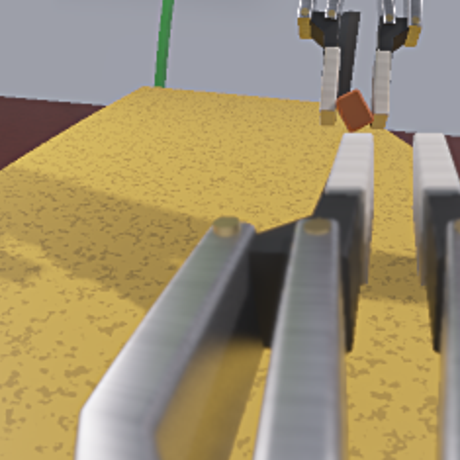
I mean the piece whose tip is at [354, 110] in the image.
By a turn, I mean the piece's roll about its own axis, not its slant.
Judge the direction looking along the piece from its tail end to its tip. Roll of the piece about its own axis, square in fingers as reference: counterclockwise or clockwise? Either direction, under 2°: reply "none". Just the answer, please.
clockwise
